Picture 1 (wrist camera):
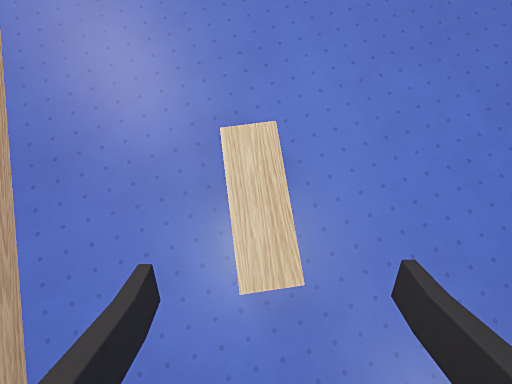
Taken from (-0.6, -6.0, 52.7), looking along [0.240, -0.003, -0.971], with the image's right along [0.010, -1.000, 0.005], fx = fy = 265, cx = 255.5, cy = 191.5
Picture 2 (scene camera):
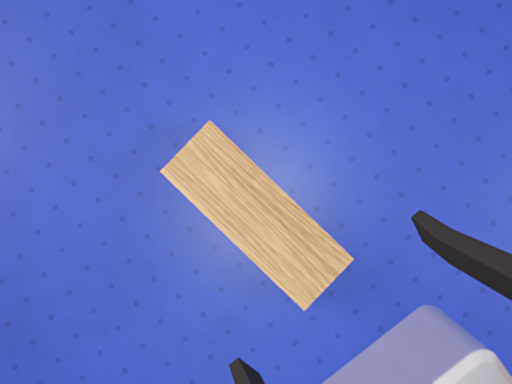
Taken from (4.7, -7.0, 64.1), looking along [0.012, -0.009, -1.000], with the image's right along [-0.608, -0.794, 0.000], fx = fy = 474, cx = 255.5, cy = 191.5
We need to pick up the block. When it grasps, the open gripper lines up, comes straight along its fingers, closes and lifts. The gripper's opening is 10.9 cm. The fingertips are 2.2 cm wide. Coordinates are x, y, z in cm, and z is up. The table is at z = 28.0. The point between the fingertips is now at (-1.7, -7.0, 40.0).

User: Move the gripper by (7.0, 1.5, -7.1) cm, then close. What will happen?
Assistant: The fingers miss it, and close on air.

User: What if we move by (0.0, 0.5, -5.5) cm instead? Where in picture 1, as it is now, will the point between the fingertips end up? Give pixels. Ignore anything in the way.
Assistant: (261, 273)

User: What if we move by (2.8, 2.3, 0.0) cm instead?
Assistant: (227, 218)

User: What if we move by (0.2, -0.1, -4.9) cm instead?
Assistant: (271, 271)

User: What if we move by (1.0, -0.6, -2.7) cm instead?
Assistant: (282, 257)
